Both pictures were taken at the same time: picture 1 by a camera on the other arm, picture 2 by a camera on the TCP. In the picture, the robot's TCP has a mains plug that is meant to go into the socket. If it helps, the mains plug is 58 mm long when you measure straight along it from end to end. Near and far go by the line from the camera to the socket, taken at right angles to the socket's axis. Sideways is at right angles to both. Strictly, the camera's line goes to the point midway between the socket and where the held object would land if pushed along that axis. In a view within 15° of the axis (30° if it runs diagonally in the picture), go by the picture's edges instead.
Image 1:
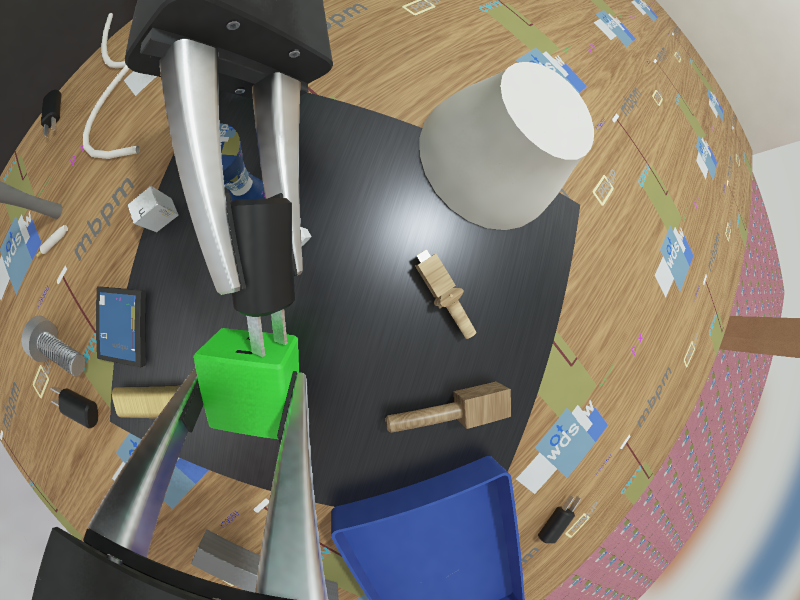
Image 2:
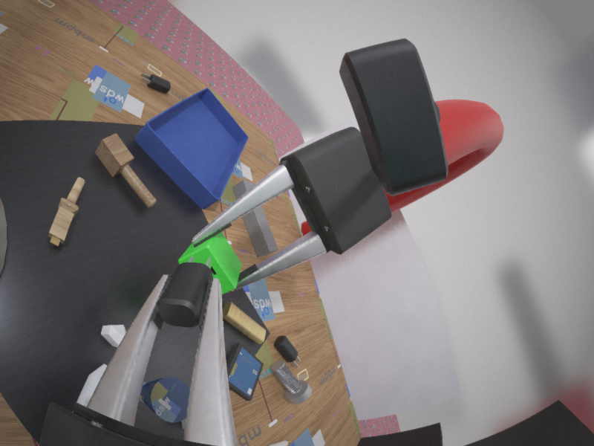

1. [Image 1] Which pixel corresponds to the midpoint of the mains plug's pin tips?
(270,348)
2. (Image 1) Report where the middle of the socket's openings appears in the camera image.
(249,345)
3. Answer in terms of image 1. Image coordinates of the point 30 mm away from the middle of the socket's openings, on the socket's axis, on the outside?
(245,274)
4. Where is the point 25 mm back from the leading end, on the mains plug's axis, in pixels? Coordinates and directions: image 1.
(263,288)
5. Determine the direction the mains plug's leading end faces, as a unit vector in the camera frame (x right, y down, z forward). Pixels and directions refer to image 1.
[-0.03, 0.96, 0.28]
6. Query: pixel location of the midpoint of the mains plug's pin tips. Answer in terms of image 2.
(201,260)
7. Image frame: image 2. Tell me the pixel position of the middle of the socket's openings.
(205,273)
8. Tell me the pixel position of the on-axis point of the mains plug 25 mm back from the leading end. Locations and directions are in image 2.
(192,280)
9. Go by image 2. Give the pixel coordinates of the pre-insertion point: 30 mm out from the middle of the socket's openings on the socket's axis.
(194,297)
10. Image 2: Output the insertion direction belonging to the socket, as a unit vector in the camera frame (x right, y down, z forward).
[-0.08, -0.27, 0.96]
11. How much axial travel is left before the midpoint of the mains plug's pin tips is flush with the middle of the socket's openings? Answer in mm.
1.6 mm
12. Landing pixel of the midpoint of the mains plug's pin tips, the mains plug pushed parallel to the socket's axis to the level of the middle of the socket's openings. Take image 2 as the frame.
(202,259)
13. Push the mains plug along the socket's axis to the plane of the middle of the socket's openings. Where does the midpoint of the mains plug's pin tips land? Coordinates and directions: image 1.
(270,352)
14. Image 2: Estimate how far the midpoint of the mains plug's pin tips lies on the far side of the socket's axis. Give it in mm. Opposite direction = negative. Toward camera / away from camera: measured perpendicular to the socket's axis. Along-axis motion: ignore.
-9.0
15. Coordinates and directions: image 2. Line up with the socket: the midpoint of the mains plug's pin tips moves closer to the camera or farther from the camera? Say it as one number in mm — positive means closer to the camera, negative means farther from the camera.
-9.0
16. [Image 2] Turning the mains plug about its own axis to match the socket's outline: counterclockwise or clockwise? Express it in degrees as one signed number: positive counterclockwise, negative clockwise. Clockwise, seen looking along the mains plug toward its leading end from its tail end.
28
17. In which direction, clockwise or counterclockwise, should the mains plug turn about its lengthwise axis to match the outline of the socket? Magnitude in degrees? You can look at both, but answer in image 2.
28° counterclockwise
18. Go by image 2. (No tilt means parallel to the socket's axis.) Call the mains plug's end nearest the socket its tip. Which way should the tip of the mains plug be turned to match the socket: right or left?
Right
